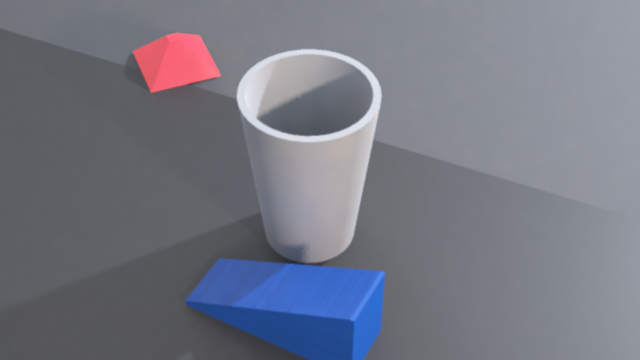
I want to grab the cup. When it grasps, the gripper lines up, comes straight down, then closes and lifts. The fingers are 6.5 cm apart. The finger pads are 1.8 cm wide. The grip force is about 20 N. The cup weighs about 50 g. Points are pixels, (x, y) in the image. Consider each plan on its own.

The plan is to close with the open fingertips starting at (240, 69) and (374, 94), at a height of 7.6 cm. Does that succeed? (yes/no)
no

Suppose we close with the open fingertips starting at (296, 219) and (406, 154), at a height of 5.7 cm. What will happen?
A finger catches its edge, and pushes it aside.
